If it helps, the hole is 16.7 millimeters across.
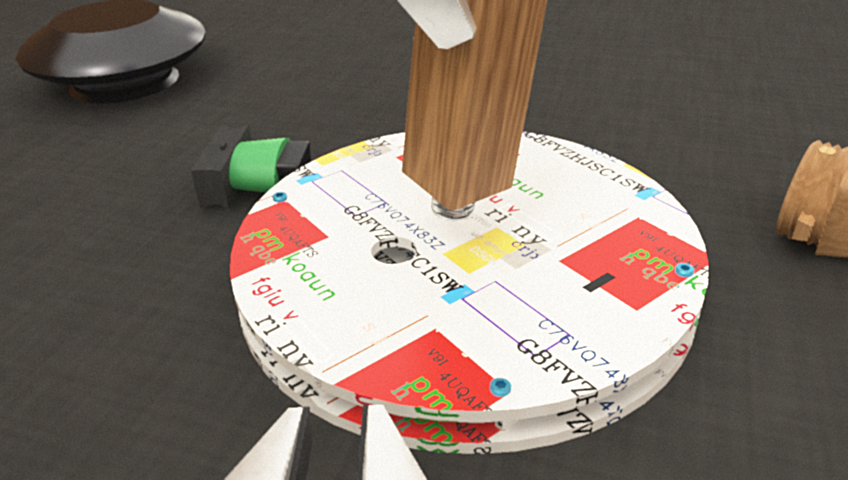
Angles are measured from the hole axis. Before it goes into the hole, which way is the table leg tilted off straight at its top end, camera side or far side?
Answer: Camera side

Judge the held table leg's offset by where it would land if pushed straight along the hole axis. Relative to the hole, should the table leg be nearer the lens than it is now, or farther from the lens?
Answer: Nearer

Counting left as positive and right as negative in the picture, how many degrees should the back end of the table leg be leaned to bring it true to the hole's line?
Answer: 7°

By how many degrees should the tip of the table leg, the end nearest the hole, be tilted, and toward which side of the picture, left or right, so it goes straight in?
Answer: 7° to the right

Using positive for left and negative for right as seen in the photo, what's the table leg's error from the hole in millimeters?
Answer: -21 mm

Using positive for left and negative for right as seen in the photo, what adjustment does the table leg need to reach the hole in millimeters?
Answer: +21 mm
